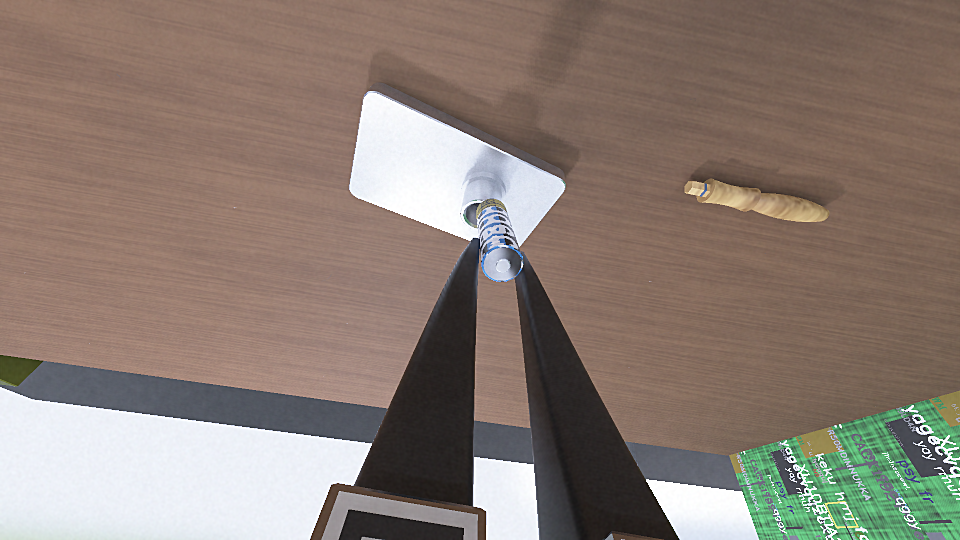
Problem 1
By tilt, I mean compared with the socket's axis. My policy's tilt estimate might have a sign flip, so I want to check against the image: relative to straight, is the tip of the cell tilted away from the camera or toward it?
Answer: The tip is tilted away from the camera.
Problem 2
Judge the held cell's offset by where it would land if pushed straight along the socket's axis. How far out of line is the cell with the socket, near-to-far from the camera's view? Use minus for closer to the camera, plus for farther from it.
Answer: -8 mm
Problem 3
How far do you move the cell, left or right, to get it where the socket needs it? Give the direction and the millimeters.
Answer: 5 mm left
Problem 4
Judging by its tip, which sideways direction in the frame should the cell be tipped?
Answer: Right
